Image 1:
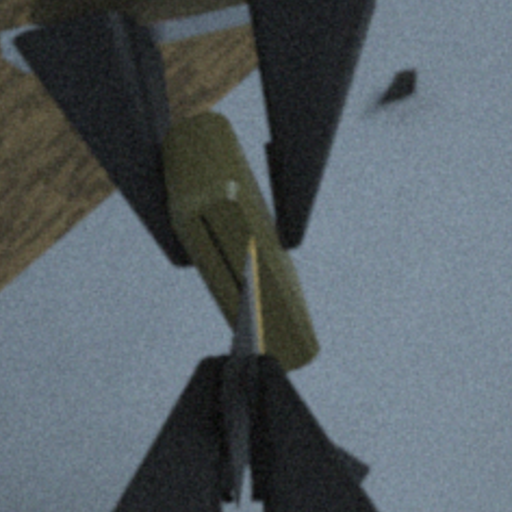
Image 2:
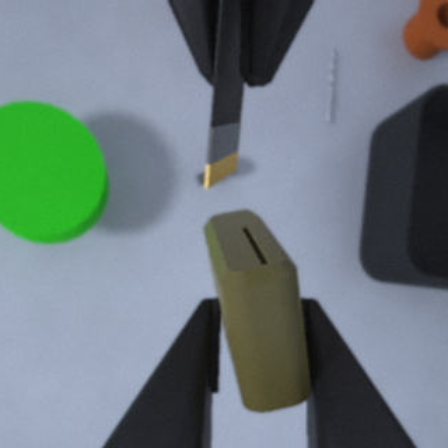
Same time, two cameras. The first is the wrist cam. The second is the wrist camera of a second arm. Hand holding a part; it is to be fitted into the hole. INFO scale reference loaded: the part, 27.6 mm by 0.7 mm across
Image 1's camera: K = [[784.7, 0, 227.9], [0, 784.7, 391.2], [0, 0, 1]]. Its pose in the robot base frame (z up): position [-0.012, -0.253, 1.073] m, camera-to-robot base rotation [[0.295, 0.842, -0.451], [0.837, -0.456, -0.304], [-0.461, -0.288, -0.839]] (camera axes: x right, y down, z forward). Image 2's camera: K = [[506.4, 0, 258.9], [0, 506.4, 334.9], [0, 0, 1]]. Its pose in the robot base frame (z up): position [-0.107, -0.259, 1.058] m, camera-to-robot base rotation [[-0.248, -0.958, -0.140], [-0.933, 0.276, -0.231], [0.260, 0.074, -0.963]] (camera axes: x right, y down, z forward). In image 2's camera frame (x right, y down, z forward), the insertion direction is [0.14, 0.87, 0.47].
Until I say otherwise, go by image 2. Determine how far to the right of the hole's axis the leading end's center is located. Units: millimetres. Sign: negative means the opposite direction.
-4.3
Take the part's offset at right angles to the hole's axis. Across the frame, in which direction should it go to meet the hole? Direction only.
right
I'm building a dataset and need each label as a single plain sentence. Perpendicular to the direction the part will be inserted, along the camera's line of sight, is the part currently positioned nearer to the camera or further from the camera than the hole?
It is positioned nearer to the camera.
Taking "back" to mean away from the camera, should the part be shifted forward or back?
back
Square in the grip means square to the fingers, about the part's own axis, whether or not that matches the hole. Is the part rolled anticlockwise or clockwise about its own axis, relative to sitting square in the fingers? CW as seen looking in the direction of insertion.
anticlockwise
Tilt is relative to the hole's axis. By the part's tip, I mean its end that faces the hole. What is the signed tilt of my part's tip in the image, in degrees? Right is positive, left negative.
-16°
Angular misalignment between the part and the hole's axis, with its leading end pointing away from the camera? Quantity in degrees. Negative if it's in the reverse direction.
-1
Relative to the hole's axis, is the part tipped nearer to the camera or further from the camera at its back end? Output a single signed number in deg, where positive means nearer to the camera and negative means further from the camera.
-1
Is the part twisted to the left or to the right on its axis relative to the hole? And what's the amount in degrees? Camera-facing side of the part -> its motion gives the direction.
18° left
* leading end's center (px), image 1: (257, 298)
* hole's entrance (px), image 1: (230, 271)
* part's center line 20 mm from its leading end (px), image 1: (243, 381)
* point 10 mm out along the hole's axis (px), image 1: (236, 302)
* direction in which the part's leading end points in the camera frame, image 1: [0.14, -0.76, 0.64]
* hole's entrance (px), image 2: (253, 243)
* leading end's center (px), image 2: (222, 178)
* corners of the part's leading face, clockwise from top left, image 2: (204, 187), (232, 169), (235, 170), (208, 188)
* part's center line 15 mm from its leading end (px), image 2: (229, 95)
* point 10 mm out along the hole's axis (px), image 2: (246, 197)
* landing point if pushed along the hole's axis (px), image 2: (234, 251)
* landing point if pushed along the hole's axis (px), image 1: (246, 250)
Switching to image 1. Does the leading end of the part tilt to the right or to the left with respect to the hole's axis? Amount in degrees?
15° right
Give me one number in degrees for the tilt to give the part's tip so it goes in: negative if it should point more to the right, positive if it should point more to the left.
+15°
